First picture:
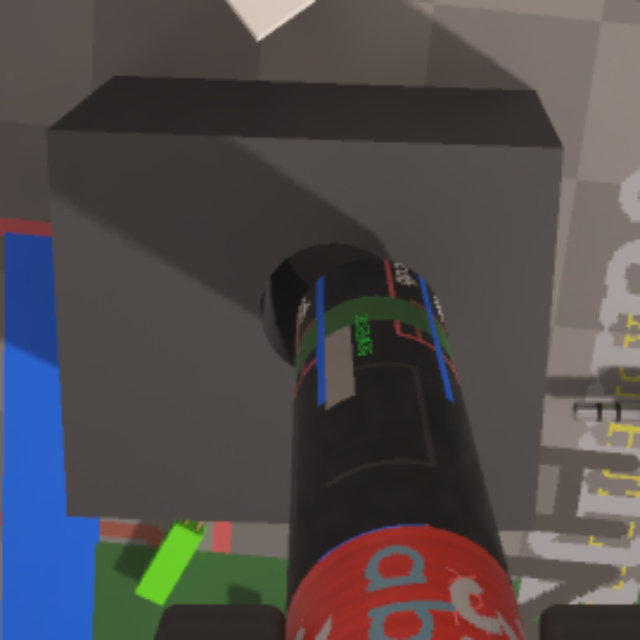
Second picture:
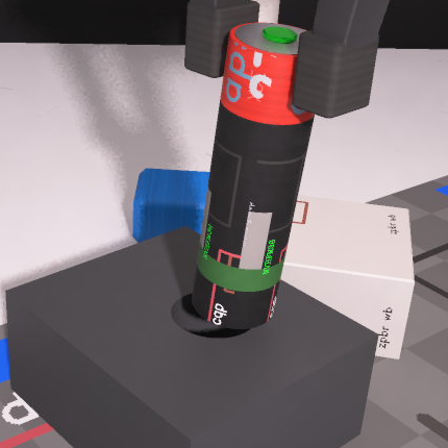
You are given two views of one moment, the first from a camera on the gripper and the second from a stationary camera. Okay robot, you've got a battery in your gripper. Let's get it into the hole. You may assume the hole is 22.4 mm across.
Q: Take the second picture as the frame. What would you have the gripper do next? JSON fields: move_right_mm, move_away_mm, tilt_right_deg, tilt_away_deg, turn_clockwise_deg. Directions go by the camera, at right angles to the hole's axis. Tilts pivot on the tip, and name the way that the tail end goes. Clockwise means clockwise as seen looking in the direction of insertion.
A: {"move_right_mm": -4.6, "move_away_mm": 3.0, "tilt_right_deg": -4, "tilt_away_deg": 4, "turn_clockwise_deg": 0}
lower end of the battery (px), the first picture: (369,324)
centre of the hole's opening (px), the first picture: (334,312)
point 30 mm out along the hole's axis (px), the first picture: (315,431)
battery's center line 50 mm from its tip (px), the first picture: (398,584)
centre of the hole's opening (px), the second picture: (213,313)
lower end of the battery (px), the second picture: (232,304)
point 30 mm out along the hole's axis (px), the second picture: (221,209)
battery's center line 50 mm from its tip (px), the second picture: (264,124)
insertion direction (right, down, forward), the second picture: [-0.05, 0.89, 0.46]
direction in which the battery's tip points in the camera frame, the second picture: [-0.11, 0.84, 0.52]
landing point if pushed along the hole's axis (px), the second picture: (231,321)
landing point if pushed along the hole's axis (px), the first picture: (370,307)
